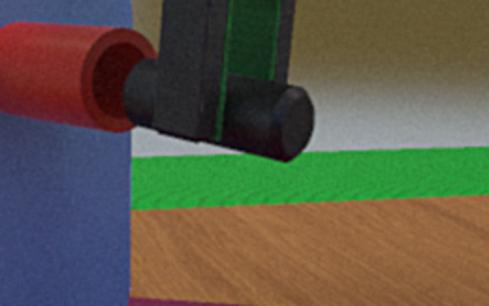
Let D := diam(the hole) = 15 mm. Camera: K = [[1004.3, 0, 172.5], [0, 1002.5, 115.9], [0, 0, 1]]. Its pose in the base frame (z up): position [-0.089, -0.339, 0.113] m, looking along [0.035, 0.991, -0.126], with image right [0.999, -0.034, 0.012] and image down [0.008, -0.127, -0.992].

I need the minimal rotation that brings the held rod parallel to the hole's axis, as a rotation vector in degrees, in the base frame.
[-4, -4, -8]
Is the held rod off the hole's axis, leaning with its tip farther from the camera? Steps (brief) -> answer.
Tip at (140, 91)
30 mm back along its center line: (269, 119)
If it were straight, that would be at (256, 105)
The difference has a component of 17.4 px farther from the camera
At about 3.82 px/mm, that's 17.4 / 3.82 = 4.6 mm
Its tail end leans asin(4.6 / 30) = 9° that way, so its tip points closer to the camera
Answer: no
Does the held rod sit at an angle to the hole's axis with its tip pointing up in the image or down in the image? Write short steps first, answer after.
Tip at (140, 91)
30 mm back along its center line: (269, 119)
If it were straight, that would be at (256, 105)
The difference has a component of 12.5 px down in the image
At about 5.76 px/mm, that's 12.5 / 5.76 = 2.2 mm
Its tail end leans asin(2.2 / 30) = 4° that way, so its tip points up in the image
Answer: up
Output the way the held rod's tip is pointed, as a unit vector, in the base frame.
[-0.75, 0.65, 0.09]
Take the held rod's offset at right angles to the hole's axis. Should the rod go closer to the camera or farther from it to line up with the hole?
Closer
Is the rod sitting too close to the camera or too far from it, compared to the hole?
Too far
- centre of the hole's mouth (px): (122, 80)
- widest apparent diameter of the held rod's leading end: 55 px
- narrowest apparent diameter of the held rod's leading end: 35 px
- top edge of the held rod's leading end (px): (145, 64)
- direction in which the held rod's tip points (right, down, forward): [-0.77, -0.18, 0.61]
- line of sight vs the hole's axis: 40°
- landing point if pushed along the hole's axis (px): (130, 90)
